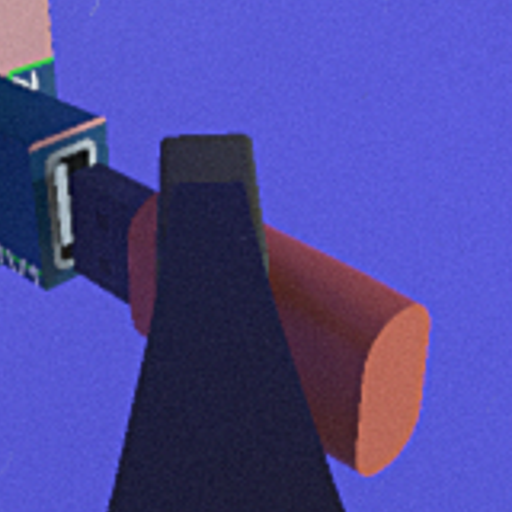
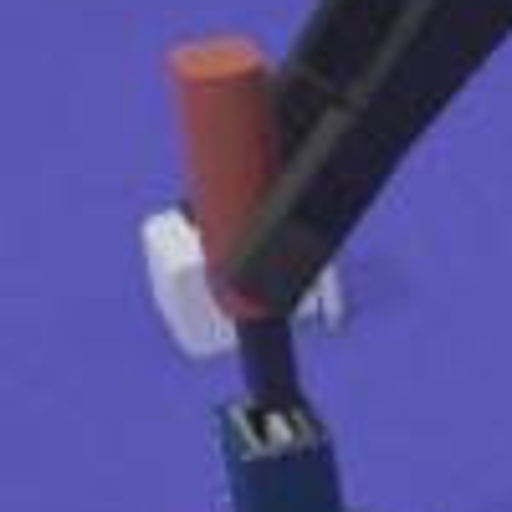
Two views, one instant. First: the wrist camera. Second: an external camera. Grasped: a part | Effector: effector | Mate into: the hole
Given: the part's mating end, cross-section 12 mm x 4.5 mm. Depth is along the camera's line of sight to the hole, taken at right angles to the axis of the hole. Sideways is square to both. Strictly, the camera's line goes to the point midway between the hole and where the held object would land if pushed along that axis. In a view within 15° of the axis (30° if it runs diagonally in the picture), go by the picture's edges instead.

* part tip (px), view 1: (85, 216)
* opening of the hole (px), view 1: (74, 205)
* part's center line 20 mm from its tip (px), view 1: (219, 292)
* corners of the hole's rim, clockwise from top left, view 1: (51, 161), (88, 145), (96, 245), (61, 262)
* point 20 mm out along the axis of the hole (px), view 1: (204, 271)
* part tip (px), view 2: (274, 397)
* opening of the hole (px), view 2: (271, 422)
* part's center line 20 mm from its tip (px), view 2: (245, 231)
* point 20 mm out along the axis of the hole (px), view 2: (243, 258)
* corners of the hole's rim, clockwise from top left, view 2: (238, 408), (281, 399), (304, 435), (260, 445)
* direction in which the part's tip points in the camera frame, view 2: [0.09, 0.94, 0.32]
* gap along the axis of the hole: 2.8 mm
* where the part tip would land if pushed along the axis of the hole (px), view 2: (278, 420)
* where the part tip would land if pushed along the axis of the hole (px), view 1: (69, 207)
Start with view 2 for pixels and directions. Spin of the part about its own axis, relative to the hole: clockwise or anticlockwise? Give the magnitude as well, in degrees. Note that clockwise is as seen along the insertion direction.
0°
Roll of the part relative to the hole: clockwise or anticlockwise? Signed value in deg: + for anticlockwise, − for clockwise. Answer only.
0
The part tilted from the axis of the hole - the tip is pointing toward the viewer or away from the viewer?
toward
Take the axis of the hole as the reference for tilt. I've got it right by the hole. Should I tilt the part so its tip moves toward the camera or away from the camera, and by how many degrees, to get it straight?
Tip away from the camera, 2°
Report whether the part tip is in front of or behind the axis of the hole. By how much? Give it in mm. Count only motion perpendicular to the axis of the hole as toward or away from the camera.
0.1 mm behind
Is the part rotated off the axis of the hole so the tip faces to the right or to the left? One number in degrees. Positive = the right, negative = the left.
0
